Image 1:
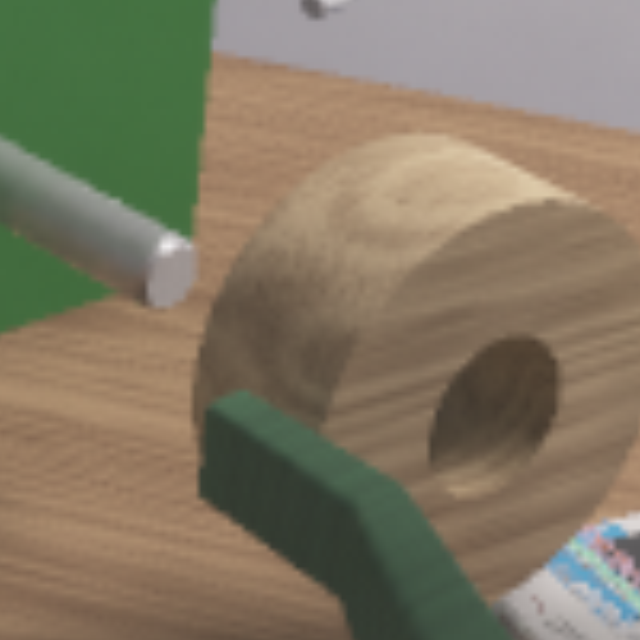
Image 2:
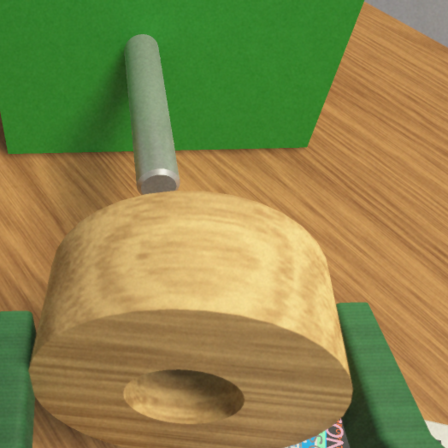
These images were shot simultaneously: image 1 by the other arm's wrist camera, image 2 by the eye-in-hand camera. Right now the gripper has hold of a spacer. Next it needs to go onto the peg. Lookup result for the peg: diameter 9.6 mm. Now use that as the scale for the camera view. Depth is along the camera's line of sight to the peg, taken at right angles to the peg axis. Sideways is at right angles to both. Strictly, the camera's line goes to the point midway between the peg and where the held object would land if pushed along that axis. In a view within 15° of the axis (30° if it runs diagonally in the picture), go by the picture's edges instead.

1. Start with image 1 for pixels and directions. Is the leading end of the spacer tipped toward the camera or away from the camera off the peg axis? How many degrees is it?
Away, 8 degrees
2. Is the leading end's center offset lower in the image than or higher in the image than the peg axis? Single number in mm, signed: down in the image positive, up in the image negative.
-4.8
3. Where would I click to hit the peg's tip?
(172, 277)
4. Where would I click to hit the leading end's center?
(369, 339)
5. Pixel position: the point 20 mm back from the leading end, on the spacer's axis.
(487, 411)
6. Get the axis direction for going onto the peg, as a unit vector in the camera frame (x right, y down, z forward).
[-0.63, -0.34, 0.70]
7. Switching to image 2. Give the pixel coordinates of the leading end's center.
(184, 288)
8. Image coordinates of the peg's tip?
(158, 187)
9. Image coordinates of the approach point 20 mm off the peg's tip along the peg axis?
(167, 259)
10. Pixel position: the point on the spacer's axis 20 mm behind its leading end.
(183, 390)
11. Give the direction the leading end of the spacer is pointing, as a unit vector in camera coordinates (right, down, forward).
[0.11, -0.76, 0.64]
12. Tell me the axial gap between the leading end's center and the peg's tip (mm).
30.1 mm
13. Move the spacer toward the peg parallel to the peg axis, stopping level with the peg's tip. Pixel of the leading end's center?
(167, 171)
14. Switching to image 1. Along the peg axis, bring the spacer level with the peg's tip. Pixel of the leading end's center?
(185, 238)
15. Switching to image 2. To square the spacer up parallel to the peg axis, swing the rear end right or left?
Right
